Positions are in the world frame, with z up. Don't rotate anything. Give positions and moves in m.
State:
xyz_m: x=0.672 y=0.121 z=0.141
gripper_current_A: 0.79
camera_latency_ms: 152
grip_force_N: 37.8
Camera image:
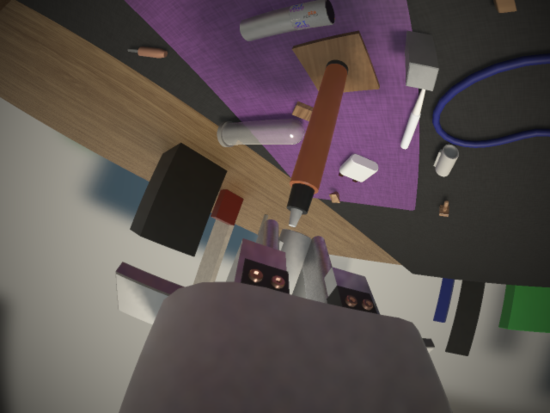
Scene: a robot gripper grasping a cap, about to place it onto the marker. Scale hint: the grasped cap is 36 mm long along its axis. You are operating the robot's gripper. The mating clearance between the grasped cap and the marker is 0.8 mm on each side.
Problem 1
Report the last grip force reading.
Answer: 37.8 N

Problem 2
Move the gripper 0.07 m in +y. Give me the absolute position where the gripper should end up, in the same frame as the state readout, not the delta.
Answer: x=0.672 y=0.191 z=0.141
